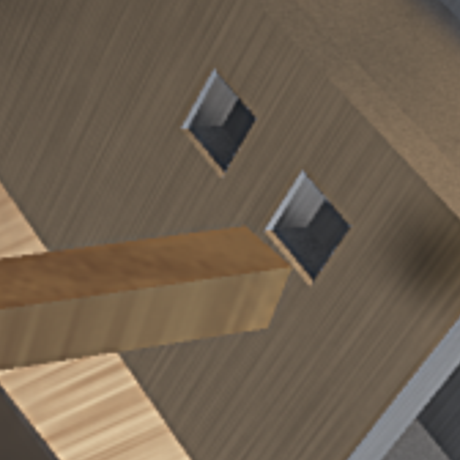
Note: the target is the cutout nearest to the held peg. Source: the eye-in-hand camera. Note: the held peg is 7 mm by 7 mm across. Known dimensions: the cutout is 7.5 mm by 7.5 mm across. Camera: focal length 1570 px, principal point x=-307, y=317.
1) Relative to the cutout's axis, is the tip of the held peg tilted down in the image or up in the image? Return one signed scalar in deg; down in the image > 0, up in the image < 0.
-1

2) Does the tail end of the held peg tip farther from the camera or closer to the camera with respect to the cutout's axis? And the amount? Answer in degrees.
1° farther

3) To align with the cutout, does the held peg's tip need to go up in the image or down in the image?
up

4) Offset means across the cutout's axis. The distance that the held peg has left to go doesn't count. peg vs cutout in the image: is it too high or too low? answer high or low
low

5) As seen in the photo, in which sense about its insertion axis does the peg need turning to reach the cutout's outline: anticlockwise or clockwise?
clockwise

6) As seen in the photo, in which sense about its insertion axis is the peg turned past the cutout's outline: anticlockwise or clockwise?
anticlockwise

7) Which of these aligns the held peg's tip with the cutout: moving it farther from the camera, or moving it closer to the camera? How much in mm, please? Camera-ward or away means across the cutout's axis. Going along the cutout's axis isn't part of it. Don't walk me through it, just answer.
4 mm farther

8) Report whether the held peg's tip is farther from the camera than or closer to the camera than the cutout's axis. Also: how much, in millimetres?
4 mm closer

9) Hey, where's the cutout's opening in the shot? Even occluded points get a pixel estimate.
x=306, y=228

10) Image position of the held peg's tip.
x=256, y=276

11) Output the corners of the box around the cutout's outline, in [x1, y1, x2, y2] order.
[268, 176, 346, 281]

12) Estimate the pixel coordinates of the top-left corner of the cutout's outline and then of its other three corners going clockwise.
x=302, y=176, x=346, y=226, x=309, y=281, x=268, y=230

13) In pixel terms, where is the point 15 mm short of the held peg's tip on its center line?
x=126, y=295

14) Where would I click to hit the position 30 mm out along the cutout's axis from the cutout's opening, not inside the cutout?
x=57, y=255

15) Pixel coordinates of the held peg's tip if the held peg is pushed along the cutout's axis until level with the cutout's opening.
x=340, y=266

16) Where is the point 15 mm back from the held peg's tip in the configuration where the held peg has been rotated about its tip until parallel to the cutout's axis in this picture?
x=128, y=292

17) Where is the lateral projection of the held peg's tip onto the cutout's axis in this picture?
x=223, y=237
